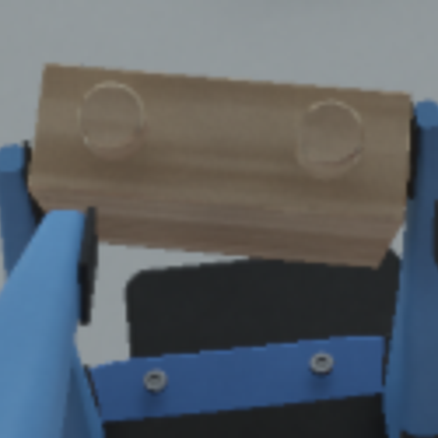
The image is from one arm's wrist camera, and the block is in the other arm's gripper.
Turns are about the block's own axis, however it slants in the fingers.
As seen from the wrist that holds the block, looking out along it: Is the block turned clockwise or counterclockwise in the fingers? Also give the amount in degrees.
11.2° counterclockwise
